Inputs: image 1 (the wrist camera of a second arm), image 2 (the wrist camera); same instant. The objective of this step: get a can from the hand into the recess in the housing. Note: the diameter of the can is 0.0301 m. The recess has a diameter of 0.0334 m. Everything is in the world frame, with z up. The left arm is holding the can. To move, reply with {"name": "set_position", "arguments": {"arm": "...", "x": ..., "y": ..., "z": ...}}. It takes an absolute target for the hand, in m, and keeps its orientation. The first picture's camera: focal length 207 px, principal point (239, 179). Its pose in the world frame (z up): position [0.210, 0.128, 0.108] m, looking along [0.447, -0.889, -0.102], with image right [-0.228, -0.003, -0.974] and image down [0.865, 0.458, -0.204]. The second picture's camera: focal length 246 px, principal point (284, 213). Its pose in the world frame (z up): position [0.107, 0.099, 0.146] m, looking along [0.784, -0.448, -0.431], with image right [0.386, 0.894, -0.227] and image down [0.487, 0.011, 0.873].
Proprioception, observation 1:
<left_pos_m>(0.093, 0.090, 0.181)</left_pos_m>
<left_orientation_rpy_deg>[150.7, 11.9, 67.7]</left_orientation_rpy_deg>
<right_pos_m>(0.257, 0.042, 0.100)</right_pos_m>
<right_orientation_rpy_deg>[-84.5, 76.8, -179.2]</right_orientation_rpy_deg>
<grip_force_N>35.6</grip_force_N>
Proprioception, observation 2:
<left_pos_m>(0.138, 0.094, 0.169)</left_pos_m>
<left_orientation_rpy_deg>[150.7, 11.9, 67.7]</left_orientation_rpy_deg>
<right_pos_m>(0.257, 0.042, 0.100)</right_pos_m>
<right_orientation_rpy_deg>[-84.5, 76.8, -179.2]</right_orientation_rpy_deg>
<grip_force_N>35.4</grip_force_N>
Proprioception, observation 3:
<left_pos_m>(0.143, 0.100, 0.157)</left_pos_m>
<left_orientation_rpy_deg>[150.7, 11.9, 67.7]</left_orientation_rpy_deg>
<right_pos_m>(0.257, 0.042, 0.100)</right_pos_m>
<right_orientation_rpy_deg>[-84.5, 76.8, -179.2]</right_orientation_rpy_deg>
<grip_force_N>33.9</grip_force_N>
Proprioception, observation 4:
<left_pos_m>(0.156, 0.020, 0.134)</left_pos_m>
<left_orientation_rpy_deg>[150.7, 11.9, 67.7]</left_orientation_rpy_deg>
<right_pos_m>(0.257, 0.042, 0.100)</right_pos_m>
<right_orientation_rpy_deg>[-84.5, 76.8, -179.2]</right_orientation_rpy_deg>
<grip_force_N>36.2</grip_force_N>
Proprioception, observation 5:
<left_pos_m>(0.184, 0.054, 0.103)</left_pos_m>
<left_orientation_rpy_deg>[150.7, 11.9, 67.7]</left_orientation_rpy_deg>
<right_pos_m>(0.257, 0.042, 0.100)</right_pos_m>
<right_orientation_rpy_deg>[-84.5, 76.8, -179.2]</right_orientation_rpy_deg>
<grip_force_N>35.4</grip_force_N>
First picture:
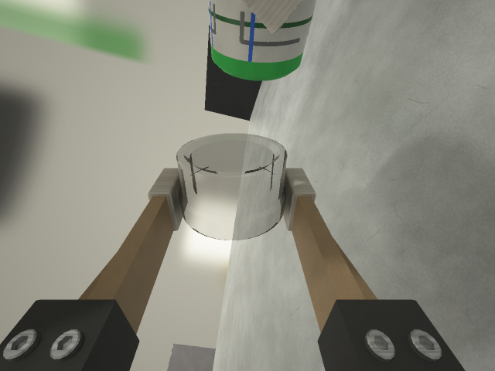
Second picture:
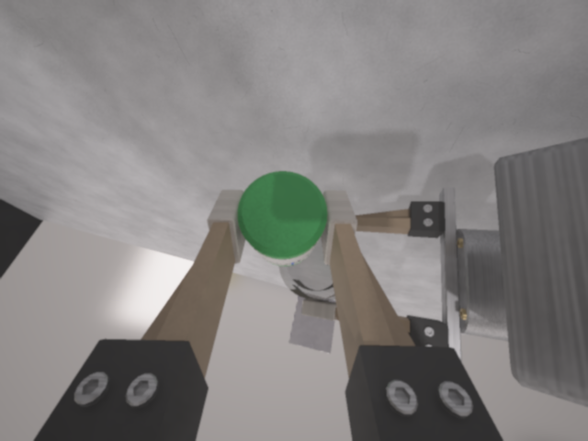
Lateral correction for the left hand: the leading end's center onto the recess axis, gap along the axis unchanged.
{"name": "set_position", "arguments": {"arm": "left", "x": 0.186, "y": 0.060, "z": 0.111}}
